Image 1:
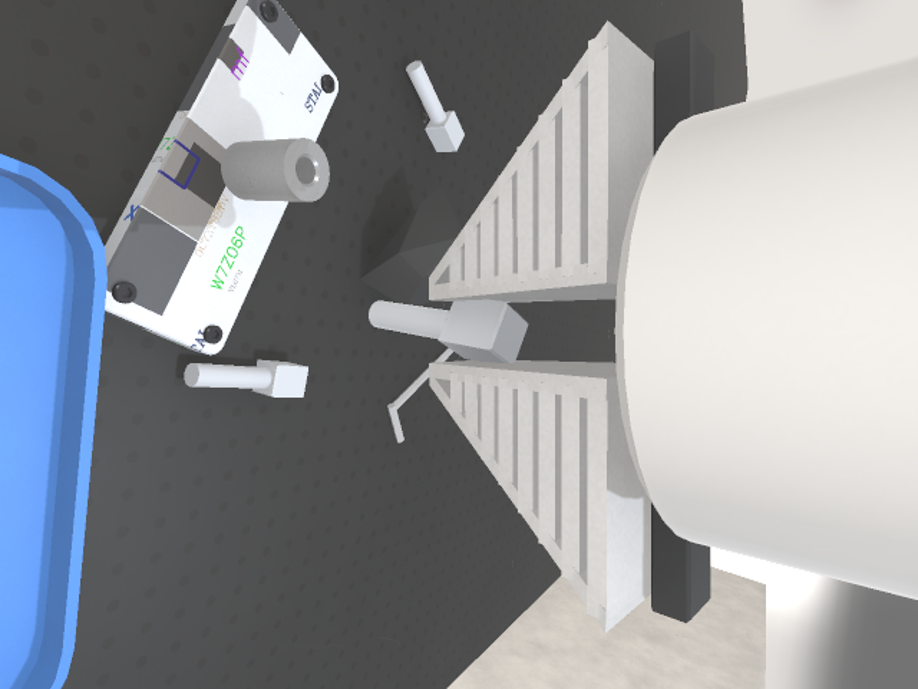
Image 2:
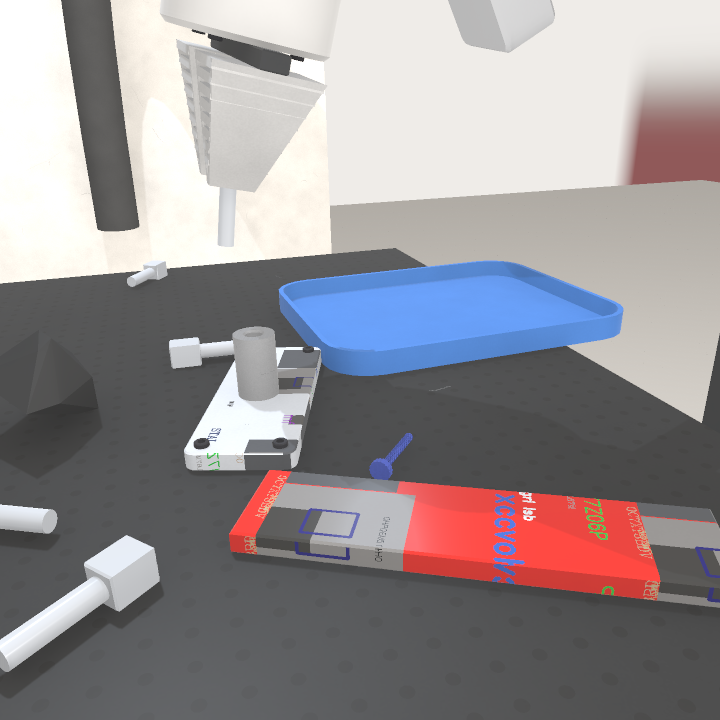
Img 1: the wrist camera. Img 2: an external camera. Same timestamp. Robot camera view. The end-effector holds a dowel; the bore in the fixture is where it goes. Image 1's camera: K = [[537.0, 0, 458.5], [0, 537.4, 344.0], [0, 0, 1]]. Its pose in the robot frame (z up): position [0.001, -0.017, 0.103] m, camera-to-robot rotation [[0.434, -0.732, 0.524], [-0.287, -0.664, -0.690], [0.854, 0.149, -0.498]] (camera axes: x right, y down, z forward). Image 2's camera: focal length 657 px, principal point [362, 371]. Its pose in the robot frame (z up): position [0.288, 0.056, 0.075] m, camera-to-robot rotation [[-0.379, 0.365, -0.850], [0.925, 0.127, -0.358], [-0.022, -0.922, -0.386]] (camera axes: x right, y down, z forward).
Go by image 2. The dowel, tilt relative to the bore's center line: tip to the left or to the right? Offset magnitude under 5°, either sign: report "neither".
left
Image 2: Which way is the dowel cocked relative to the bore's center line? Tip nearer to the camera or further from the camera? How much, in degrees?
nearer, 1.3°
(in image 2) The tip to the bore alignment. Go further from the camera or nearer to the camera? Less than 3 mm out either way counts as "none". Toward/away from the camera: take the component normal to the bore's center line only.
nearer
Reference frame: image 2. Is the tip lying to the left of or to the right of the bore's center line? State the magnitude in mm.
left, 7.3 mm
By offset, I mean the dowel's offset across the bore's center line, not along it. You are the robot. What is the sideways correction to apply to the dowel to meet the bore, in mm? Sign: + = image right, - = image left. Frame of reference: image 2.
+7.3 mm
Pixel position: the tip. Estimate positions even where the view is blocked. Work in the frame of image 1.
[378, 314]
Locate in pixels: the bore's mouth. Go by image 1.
[307, 170]
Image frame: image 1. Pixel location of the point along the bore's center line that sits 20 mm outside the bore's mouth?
[367, 169]
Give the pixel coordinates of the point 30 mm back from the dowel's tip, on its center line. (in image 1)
[477, 330]
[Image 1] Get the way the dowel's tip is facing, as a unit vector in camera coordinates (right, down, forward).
[-0.77, -0.15, 0.62]
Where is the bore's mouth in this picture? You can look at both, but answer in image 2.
[253, 333]
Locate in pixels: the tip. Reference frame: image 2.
[225, 245]
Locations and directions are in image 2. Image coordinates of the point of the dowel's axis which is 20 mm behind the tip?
[227, 194]
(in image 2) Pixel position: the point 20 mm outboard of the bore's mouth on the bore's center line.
[248, 281]
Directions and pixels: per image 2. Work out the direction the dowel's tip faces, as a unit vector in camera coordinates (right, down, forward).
[-0.11, 0.93, 0.34]
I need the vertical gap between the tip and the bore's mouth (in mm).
26.9 mm
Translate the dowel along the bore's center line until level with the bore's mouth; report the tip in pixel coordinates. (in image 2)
[232, 309]
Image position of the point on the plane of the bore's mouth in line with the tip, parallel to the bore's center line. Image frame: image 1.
[300, 301]
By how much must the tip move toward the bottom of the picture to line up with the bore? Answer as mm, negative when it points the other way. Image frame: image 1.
-34.0
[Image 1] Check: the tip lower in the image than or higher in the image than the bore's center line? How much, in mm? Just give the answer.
lower, 34.0 mm
